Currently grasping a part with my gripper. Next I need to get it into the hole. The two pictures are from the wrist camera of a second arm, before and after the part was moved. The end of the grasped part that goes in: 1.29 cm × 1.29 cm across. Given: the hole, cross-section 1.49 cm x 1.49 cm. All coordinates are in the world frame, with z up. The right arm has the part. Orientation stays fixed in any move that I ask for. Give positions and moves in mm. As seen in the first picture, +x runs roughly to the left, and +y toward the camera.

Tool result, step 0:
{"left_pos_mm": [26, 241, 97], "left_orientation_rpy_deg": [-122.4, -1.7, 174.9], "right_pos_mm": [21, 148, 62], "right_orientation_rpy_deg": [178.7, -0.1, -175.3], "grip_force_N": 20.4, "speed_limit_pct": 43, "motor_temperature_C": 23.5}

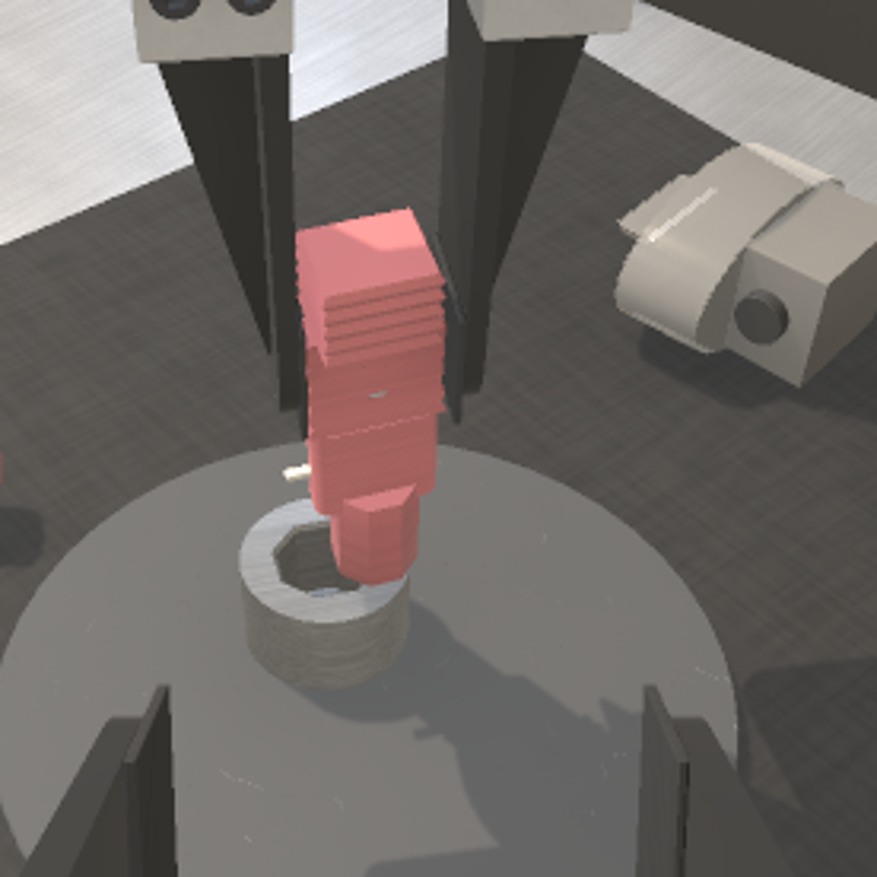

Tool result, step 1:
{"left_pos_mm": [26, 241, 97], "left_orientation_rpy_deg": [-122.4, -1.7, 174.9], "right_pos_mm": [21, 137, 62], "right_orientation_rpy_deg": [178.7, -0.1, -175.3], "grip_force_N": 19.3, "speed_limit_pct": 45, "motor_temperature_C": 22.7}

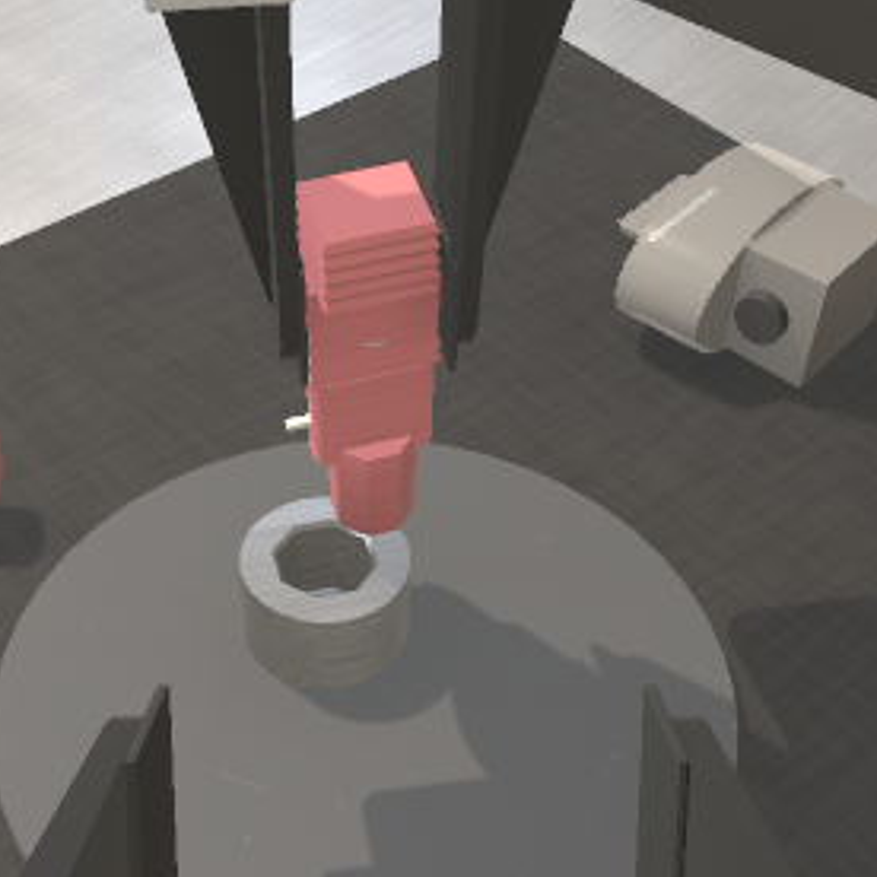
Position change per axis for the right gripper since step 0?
[0, -11, 0]
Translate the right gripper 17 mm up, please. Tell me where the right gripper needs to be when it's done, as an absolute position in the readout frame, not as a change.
[21, 137, 79]
